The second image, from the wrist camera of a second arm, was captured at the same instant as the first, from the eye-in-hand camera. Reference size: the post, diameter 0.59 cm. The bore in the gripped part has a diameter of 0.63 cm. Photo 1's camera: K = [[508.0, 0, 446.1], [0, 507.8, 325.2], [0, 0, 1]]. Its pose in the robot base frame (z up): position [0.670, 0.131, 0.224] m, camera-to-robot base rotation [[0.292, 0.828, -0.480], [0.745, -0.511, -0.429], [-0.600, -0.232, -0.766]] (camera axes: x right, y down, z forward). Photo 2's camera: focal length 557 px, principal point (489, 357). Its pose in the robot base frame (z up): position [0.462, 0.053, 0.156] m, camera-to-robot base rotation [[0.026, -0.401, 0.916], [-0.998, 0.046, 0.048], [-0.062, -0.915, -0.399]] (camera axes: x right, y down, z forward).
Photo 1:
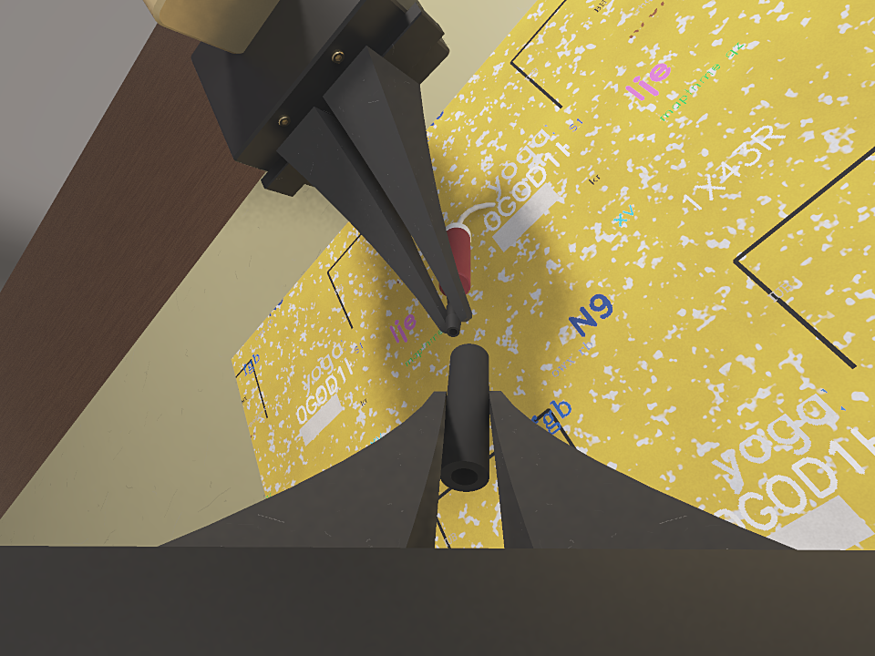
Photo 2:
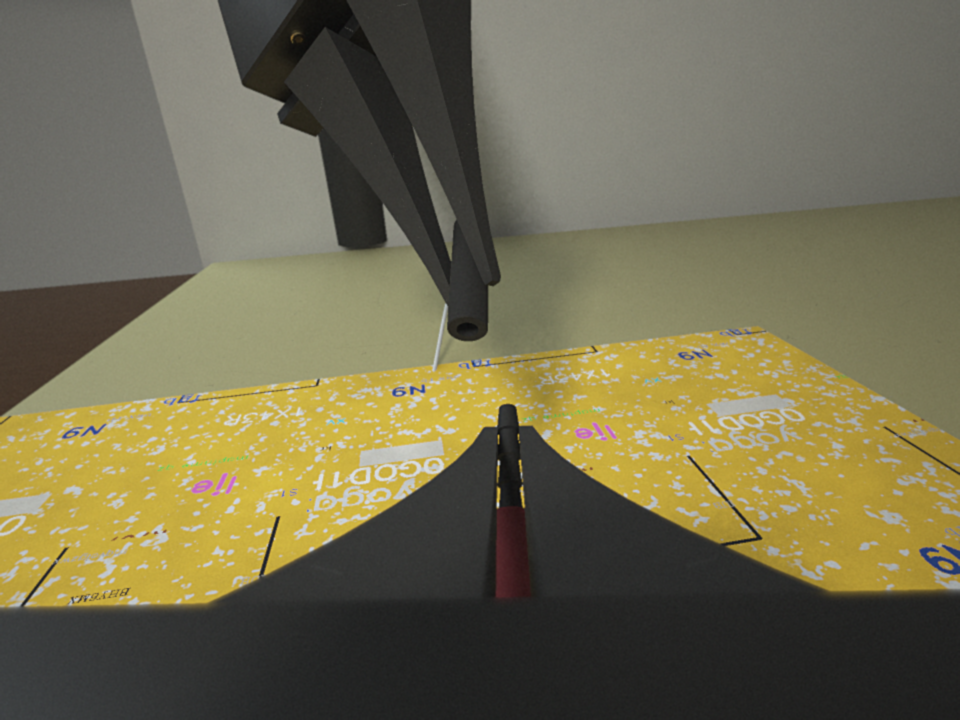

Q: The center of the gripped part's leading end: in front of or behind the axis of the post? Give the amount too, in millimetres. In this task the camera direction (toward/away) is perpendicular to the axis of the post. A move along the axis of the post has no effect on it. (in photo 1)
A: 9.6 mm in front
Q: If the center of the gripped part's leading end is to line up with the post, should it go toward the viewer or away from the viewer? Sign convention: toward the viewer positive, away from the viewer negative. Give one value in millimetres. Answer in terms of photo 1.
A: -9.6
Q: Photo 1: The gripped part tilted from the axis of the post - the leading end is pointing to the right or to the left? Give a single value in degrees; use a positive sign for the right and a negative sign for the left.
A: +2
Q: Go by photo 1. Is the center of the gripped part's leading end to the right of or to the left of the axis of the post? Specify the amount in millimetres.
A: 5.4 mm right
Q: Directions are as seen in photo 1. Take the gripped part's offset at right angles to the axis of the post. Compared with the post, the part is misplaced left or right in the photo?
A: Right
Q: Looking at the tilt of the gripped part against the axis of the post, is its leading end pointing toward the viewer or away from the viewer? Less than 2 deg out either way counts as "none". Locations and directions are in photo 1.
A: none
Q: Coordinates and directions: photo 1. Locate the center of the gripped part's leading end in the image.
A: (469, 358)
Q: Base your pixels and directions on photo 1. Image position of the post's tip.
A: (453, 332)
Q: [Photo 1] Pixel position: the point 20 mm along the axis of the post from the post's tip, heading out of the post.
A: (451, 371)
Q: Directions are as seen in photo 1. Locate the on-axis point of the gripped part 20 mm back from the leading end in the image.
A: (467, 407)
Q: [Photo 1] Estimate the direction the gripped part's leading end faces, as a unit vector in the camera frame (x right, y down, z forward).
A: [0.06, -0.60, 0.80]
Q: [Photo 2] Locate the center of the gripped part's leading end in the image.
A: (467, 329)
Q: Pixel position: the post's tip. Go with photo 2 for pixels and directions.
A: (507, 408)
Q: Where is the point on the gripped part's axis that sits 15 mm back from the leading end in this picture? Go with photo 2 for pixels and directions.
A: (469, 289)
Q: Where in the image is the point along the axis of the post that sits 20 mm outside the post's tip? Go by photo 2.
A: (505, 347)
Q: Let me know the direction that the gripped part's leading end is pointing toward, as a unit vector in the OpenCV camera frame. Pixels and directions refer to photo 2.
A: [-0.01, 0.81, -0.59]
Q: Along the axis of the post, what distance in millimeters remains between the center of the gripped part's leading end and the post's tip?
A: 24.2 mm
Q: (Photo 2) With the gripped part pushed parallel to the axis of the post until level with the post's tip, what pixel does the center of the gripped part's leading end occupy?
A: (465, 402)
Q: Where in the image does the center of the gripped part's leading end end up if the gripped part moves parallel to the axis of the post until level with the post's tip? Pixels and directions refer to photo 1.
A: (469, 310)
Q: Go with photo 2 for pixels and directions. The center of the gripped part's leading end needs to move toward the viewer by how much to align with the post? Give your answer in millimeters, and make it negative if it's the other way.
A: -2.8
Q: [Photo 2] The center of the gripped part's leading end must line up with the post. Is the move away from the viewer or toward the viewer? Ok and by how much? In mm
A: 2.8 mm away
